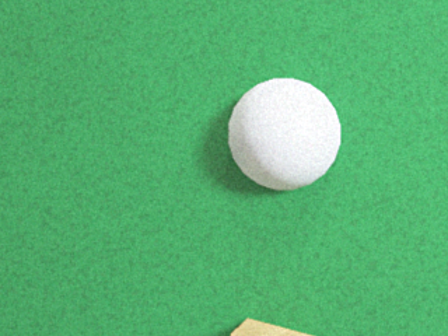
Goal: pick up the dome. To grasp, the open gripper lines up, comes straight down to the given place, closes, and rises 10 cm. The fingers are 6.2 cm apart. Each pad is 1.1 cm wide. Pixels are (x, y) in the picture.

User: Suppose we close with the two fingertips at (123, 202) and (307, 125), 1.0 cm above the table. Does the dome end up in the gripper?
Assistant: No
